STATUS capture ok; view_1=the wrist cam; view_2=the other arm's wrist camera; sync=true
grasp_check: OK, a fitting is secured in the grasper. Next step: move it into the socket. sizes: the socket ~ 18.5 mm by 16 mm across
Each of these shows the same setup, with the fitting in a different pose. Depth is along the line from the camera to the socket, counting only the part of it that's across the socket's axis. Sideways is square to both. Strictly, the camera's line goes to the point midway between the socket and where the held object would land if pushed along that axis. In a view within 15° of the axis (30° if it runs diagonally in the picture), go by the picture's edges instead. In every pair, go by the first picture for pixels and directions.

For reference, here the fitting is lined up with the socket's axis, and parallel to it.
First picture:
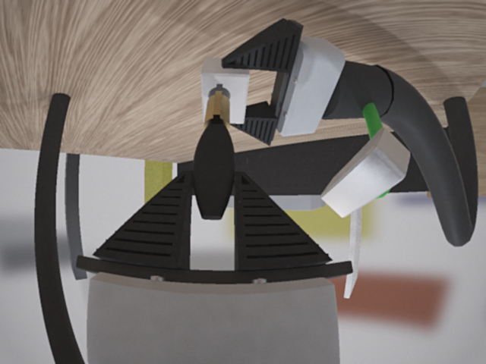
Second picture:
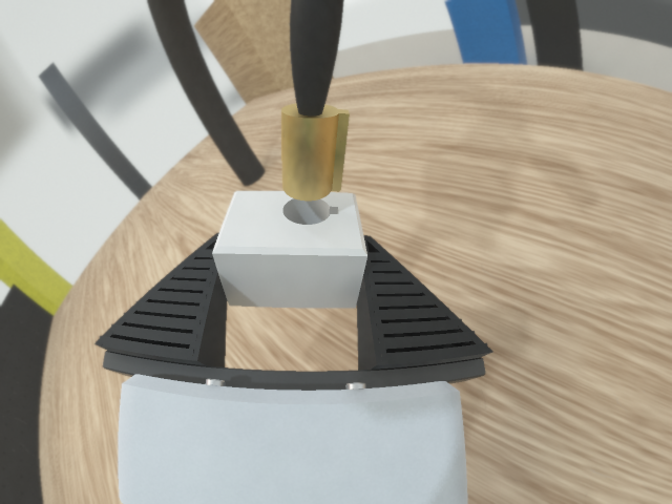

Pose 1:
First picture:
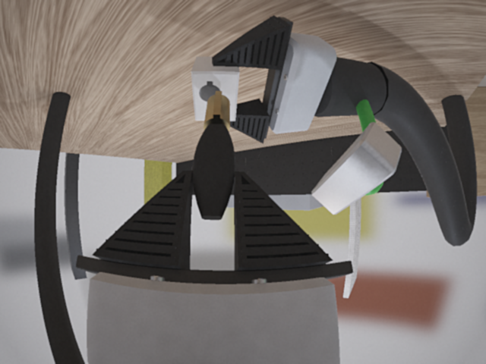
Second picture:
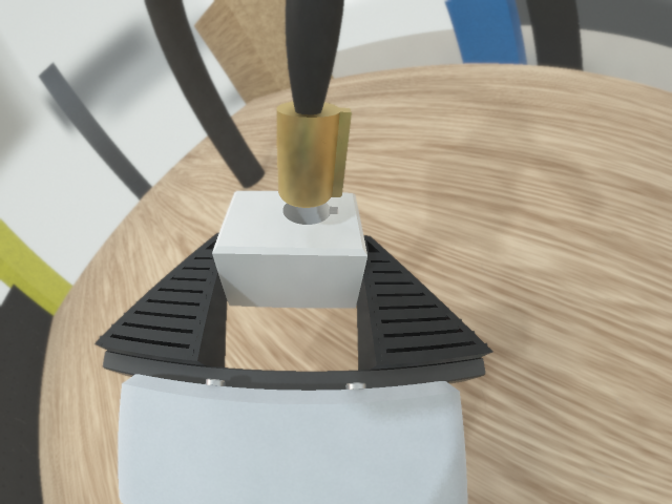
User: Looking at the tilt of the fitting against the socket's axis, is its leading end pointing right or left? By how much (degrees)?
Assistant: 0°
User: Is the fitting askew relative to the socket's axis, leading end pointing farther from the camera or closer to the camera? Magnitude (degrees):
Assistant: 0°
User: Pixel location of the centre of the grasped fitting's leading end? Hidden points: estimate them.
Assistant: (218, 103)
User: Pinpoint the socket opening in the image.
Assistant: (210, 93)
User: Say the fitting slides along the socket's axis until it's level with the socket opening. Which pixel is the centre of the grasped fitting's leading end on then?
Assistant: (219, 94)
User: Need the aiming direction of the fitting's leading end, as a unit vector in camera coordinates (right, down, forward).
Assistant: [-0.03, -0.85, 0.53]

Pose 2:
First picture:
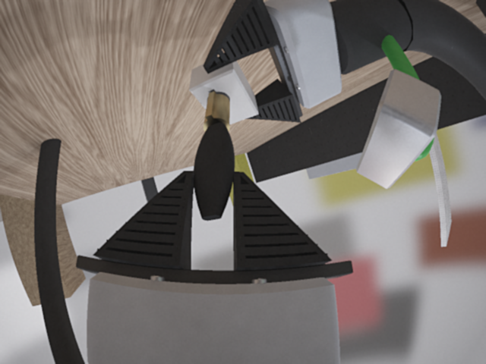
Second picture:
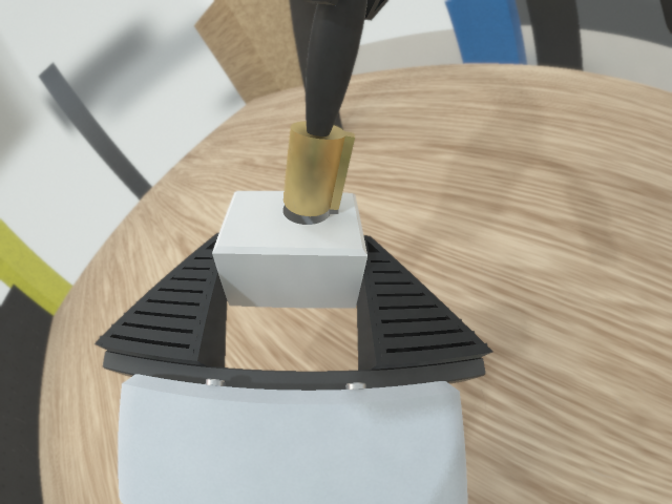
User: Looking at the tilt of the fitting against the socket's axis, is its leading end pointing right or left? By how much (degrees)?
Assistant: right, 4°
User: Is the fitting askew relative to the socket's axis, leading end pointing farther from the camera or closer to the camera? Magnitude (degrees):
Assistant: farther, 4°
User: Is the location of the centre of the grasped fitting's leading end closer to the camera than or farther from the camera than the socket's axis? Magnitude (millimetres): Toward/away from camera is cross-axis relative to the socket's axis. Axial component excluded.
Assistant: 0.0 mm
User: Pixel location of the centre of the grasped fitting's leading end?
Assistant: (218, 103)
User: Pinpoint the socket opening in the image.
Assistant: (218, 100)
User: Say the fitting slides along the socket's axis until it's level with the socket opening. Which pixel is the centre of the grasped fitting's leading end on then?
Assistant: (218, 100)
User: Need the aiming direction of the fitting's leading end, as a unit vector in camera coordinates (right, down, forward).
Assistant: [-0.03, -0.85, 0.53]

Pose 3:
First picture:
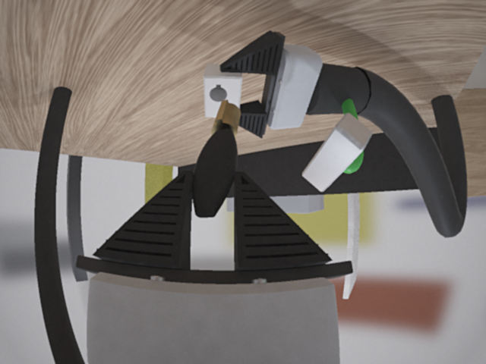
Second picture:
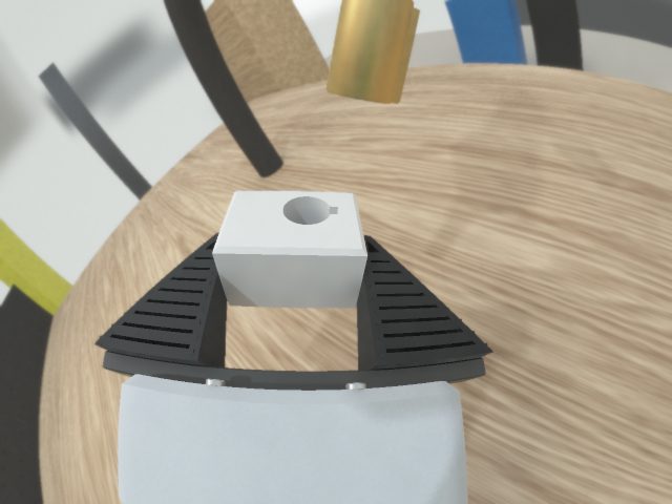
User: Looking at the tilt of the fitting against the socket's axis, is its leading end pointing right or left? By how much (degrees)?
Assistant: right, 7°
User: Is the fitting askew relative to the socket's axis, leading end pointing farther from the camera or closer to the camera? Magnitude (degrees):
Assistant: farther, 5°
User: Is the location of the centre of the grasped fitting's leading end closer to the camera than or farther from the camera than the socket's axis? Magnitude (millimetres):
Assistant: closer, 11.4 mm
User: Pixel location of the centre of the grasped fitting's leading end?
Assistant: (229, 112)
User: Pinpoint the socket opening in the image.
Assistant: (218, 94)
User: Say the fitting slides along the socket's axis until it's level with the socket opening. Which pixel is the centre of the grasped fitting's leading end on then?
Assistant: (230, 84)
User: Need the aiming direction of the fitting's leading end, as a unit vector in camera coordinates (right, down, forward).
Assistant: [0.08, -0.77, 0.63]

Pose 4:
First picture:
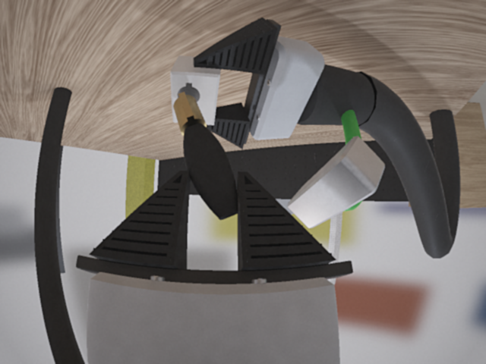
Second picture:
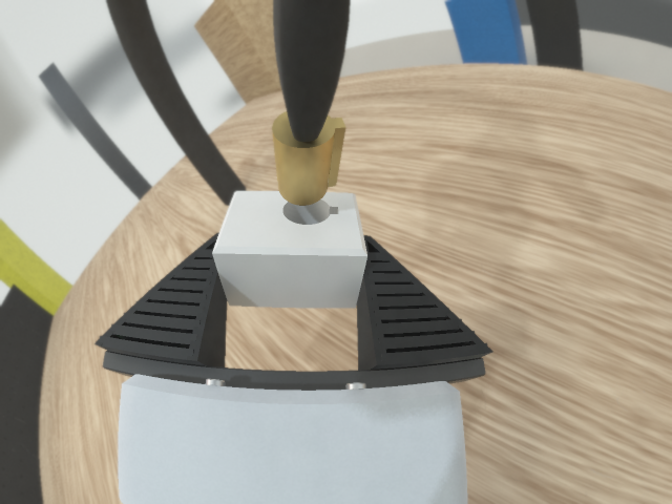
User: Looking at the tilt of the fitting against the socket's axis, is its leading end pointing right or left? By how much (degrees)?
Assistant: left, 21°
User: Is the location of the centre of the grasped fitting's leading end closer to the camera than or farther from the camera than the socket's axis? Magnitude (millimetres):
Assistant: farther, 1.7 mm
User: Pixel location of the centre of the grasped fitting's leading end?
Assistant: (184, 104)
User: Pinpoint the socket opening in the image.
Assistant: (188, 95)
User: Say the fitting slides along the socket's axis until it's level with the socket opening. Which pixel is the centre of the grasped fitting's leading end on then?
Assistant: (186, 97)
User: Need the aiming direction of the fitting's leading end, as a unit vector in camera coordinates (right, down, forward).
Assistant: [-0.39, -0.81, 0.43]

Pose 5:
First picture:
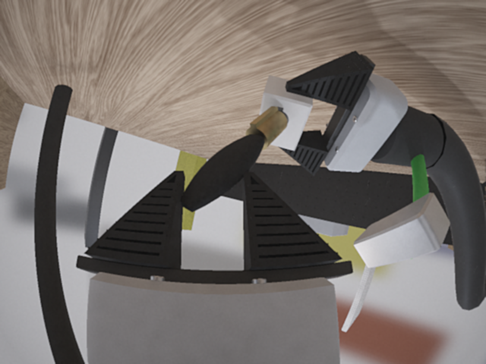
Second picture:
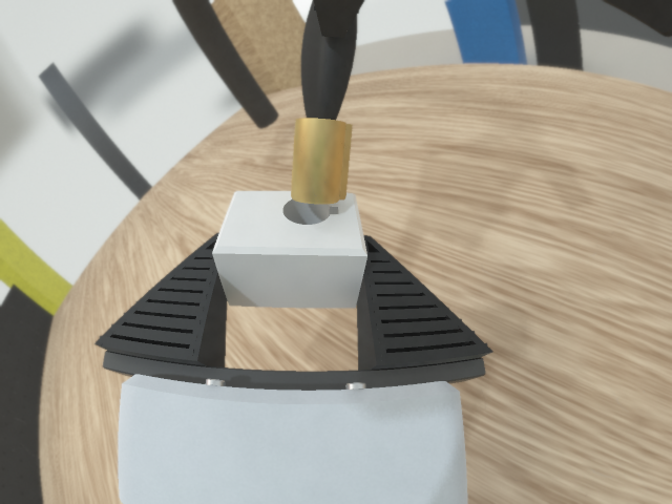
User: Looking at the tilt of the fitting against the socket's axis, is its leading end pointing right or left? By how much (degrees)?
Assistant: right, 23°
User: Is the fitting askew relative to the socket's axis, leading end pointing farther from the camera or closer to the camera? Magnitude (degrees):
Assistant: farther, 3°
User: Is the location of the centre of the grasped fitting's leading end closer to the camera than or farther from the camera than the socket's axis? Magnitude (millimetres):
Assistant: closer, 2.6 mm
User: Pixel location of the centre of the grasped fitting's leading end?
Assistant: (277, 120)
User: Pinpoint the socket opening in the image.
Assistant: (277, 119)
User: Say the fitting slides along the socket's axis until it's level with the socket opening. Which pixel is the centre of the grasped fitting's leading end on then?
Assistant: (278, 116)
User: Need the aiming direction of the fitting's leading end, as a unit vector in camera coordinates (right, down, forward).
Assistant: [0.59, -0.63, 0.50]
